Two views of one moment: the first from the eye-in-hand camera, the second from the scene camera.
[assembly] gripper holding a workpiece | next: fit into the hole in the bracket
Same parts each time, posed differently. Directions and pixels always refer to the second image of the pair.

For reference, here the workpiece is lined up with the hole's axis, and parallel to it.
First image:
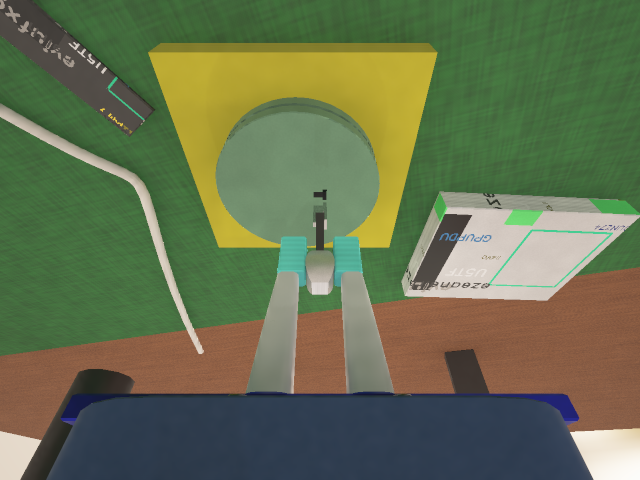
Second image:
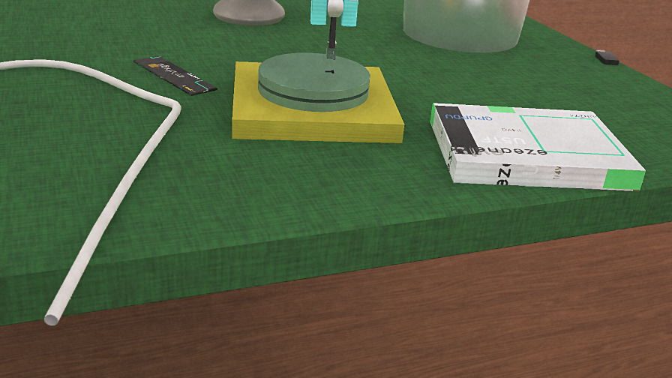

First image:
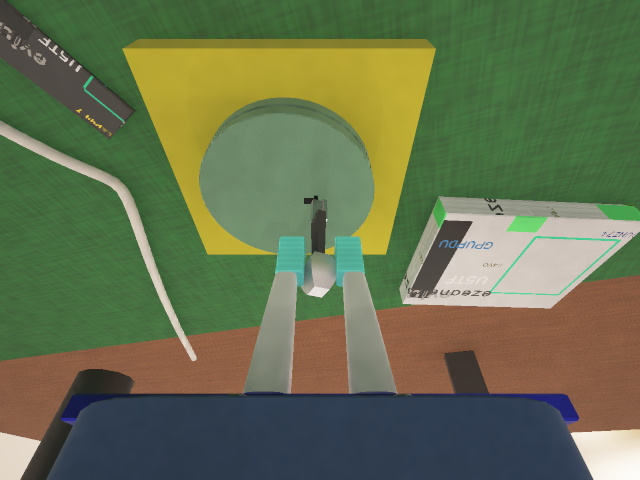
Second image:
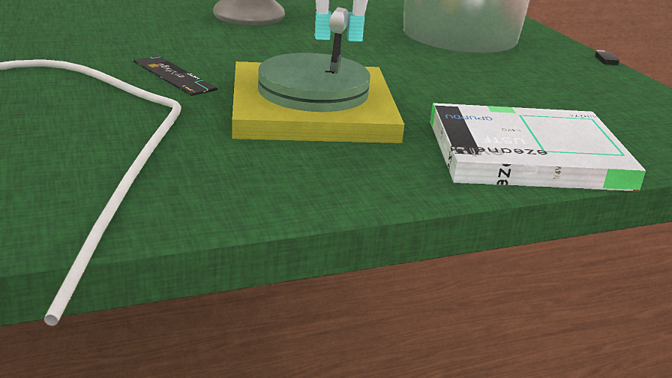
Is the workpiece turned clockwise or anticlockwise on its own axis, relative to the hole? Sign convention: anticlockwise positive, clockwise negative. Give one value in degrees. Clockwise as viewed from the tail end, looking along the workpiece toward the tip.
-23

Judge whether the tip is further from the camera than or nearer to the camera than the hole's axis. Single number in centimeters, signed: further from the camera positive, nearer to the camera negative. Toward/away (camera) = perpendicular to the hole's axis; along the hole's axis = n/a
0.0

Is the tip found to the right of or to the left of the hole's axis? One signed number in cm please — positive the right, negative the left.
0.3

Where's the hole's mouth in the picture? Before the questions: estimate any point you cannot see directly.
[329, 71]

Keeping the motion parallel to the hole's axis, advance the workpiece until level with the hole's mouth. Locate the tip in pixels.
[334, 72]

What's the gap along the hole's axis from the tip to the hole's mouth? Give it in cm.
0.1 cm

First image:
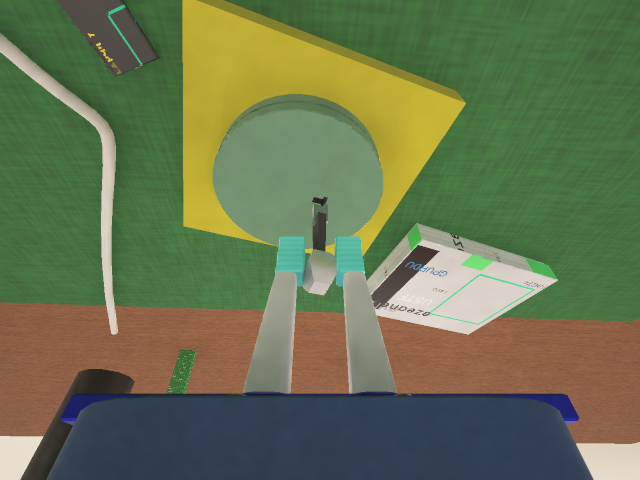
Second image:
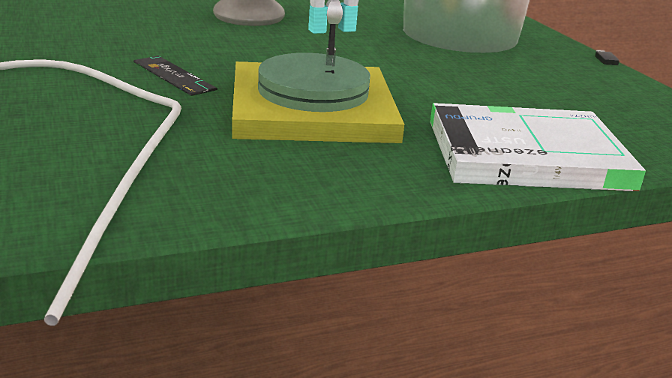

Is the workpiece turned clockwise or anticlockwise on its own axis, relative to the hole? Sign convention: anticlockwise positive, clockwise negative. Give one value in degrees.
0

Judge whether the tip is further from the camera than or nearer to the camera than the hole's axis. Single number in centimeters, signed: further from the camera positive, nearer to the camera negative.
0.0

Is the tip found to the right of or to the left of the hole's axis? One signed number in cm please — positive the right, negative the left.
0.0

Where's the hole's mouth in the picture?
[329, 71]

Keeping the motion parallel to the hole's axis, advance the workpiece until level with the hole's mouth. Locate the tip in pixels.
[329, 71]

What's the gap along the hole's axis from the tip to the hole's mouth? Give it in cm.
0.5 cm
